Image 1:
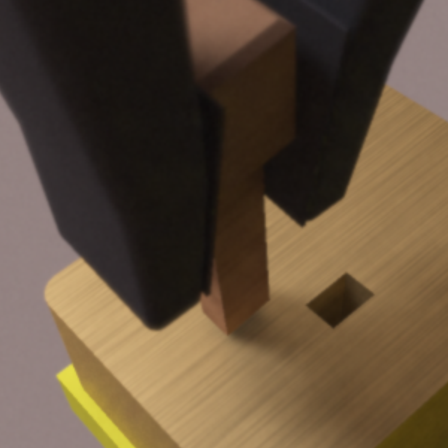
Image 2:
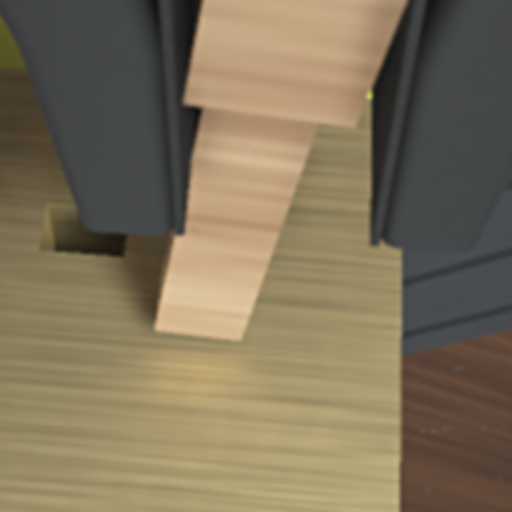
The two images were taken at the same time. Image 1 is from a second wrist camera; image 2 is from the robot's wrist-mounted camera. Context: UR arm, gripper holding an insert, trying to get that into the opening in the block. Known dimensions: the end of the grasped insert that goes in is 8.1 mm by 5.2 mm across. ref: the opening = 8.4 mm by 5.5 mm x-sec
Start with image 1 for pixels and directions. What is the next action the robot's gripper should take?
Swing the insert's back end 7° away from the camera, pivoting on its tip. Move the insert 14.5 mm right and 2.7 mm away from the camera. Then push it straight in.
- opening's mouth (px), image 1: [340, 299]
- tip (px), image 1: [236, 306]
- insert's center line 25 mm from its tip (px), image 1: [223, 211]
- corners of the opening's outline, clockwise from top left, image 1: [305, 305], [346, 271], [375, 294], [333, 328]
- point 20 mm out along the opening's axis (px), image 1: [350, 209]
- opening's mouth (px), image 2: [85, 229]
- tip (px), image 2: [199, 310]
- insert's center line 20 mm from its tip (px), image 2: [232, 196]
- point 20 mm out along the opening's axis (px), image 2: [70, 120]
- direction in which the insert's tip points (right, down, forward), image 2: [-0.13, 0.50, 0.85]
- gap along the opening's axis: 1.7 mm
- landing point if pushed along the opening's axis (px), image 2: [199, 318]
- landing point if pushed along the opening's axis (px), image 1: [236, 312]
